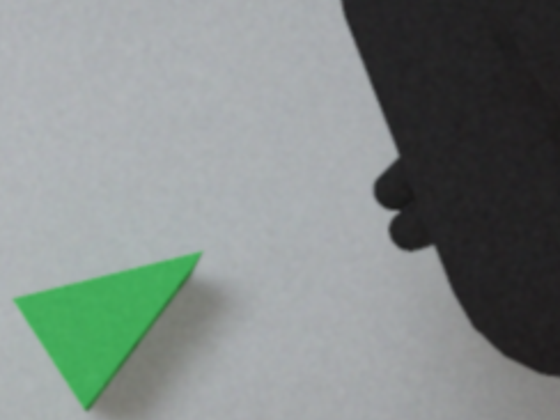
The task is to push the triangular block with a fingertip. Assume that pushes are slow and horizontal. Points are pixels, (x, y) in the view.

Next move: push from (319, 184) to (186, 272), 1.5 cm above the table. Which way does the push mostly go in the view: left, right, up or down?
left

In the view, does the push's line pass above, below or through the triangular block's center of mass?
Through it

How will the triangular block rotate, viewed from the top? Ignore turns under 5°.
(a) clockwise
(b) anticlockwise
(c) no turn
c
